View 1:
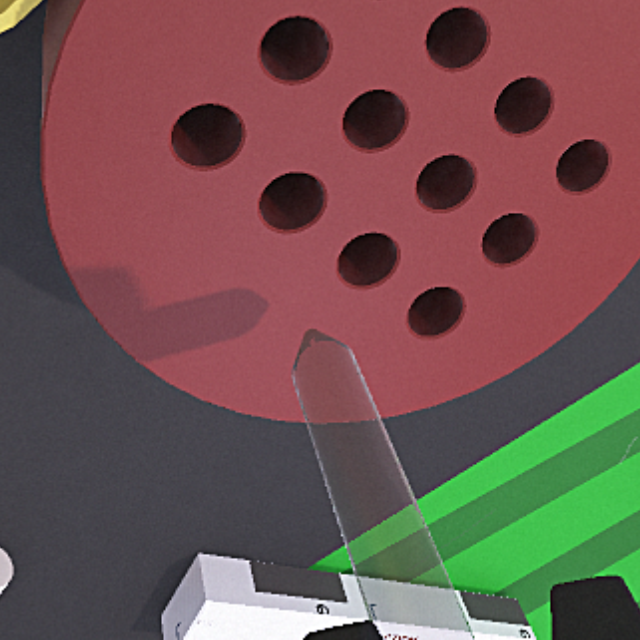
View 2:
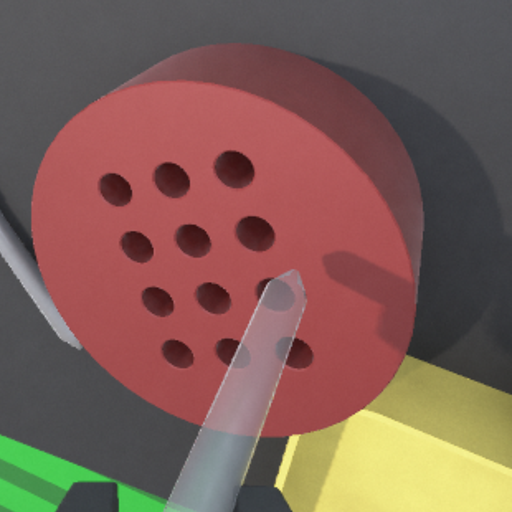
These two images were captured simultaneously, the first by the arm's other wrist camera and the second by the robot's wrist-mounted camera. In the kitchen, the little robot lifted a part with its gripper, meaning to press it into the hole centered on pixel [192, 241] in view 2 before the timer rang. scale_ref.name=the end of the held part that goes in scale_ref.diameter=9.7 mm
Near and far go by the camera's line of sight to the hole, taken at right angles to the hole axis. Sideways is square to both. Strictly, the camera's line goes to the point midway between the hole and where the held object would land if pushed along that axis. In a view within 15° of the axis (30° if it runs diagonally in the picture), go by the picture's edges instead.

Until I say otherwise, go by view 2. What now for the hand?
Swing the part's rear end 3° closer to the camera, pivoting on its leading end. Shift the part 26.4 mm left and 16.7 mm farther from the camera. Then guide it straight in.
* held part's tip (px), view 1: [311, 335]
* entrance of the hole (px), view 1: [446, 183]
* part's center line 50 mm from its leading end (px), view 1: [406, 589]
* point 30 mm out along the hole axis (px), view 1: [518, 284]
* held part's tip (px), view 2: [294, 273]
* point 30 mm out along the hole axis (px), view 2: [146, 304]
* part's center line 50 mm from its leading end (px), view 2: [227, 440]
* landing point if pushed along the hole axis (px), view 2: [304, 249]
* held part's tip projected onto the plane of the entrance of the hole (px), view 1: [296, 294]
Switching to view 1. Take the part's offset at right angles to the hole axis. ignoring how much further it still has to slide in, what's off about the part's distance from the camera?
it's too far
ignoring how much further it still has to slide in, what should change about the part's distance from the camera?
make it closer
